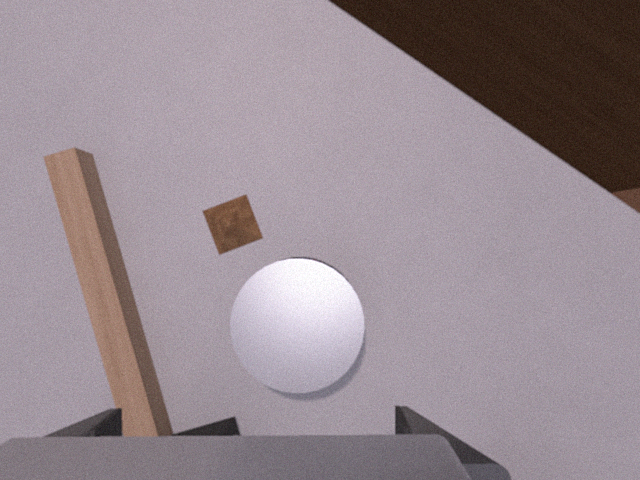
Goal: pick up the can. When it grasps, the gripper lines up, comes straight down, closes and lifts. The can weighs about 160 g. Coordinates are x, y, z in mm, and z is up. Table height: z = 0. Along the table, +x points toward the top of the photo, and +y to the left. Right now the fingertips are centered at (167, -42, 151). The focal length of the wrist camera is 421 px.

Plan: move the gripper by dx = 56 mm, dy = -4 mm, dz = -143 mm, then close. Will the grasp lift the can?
No

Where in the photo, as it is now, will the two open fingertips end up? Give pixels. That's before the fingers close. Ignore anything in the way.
(227, 257) and (366, 255)

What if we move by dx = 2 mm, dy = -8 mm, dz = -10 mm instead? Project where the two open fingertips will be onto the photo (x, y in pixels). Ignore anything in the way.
(155, 413) and (411, 411)

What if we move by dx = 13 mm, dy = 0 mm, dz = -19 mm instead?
(146, 376) and (386, 374)

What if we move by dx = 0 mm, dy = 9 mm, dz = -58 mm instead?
(162, 377) and (358, 375)

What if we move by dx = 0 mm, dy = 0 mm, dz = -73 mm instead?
(189, 367) and (372, 365)

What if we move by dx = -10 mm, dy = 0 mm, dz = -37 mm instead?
(162, 414) and (381, 412)

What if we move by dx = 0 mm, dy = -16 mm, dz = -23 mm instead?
(188, 404) and (424, 402)

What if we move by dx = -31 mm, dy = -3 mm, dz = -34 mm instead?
(166, 466) and (388, 464)

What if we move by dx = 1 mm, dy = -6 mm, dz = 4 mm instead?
(132, 433) and (413, 431)
